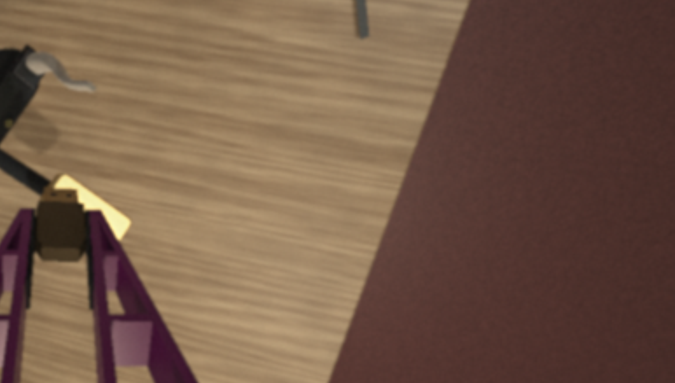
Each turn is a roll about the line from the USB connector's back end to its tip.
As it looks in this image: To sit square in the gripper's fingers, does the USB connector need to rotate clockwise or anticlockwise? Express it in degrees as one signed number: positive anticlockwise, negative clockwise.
2
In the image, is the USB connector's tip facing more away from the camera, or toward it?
Away
